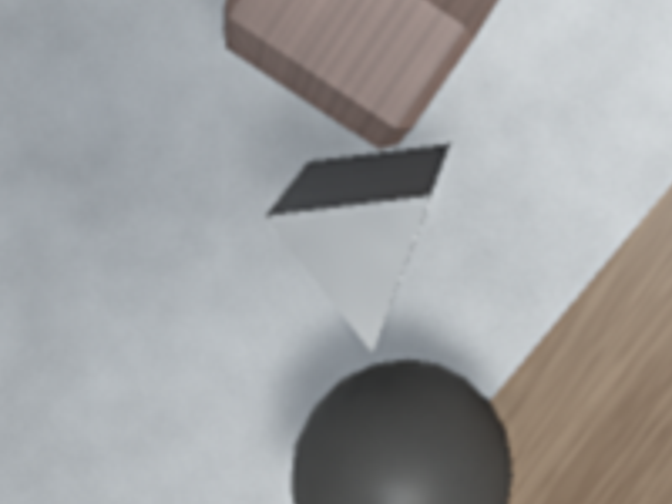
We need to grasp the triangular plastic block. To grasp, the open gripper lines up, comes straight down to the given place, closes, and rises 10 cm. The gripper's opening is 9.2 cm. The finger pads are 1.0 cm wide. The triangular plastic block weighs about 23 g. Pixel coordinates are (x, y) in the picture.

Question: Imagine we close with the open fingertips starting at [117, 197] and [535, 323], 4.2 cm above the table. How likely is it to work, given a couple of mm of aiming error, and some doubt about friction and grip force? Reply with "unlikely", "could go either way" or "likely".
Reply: could go either way
